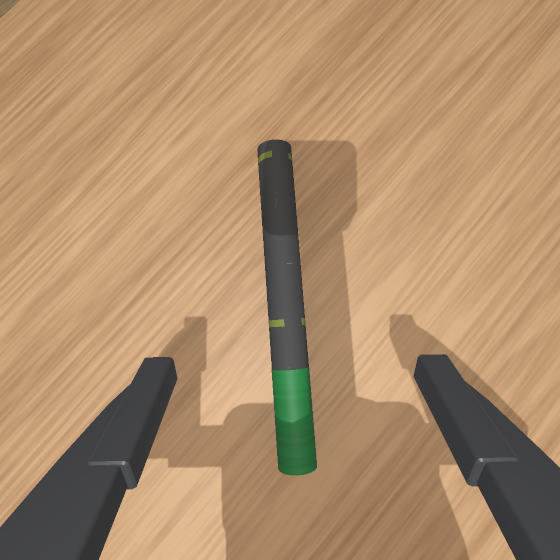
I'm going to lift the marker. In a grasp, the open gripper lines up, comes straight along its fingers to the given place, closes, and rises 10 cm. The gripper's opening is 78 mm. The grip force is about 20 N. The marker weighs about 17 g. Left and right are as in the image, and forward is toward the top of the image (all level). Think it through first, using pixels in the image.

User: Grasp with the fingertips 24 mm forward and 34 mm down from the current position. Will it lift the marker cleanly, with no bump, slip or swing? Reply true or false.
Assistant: Open fingertips: [202, 302] and [380, 300]
Their height above the table: 9 mm
Way in: clear.
The fingers overlap it by 11 mm from their tips.
Width at the pads: 16 mm
Once gripped, the pads press on it about 5° from head-on.
Weight: about 17 g
Center of mass: [285, 298]
The pads can hold that.
Answer: true
